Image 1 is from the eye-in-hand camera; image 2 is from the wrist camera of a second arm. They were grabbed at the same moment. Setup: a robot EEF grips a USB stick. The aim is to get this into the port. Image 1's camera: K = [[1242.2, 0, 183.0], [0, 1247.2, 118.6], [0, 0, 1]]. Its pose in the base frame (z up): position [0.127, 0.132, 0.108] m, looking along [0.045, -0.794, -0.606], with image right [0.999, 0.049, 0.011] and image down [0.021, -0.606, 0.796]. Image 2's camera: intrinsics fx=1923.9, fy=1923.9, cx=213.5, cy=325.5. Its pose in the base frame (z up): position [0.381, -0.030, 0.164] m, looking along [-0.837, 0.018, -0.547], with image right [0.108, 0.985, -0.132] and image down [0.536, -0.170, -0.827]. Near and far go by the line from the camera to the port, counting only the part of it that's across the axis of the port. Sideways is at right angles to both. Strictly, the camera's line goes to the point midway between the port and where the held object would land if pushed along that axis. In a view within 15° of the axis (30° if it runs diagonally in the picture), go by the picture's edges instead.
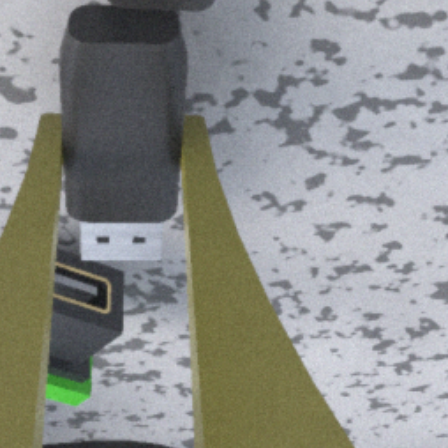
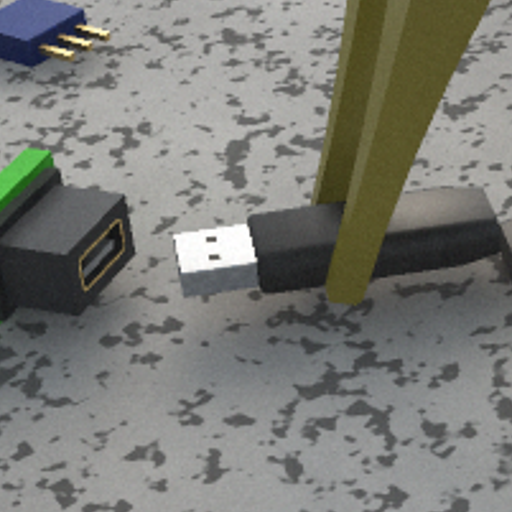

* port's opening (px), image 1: [73, 285]

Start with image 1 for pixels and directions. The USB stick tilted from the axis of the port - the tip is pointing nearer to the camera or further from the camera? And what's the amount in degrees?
further, 22°
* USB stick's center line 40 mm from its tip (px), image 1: [123, 73]
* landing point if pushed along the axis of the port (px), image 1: [73, 285]
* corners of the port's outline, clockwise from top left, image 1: [40, 259], [107, 282], [106, 311], [38, 288]
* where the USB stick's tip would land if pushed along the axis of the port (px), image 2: [102, 254]
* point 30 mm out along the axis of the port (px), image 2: [273, 280]
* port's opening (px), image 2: [102, 254]

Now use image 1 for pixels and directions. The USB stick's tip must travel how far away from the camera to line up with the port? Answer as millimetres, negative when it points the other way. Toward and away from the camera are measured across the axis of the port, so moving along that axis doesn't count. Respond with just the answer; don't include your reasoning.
0
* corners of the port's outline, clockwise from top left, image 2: [118, 220], [123, 247], [85, 289], [79, 261]
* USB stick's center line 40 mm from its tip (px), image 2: [432, 228]
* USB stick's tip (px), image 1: [121, 248]
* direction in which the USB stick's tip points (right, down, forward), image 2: [-0.99, 0.15, -0.04]

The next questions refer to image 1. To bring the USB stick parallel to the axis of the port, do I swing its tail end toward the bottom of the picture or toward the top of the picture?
down
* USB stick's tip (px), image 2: [177, 266]
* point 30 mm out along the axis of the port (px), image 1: [184, 198]
